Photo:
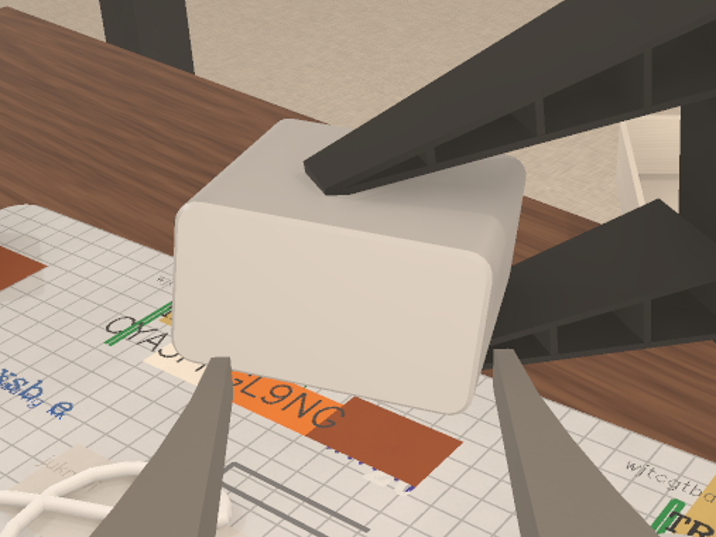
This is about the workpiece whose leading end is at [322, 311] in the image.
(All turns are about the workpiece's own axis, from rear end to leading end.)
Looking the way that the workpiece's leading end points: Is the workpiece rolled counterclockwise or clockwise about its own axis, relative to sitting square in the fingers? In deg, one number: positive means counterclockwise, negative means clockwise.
+11

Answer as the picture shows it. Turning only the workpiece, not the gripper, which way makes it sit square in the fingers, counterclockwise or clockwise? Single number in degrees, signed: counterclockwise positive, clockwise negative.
+11

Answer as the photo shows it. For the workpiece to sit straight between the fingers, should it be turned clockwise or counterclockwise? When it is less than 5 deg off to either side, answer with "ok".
counterclockwise

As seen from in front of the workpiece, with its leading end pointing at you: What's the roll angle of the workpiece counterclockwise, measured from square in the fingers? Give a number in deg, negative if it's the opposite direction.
-11
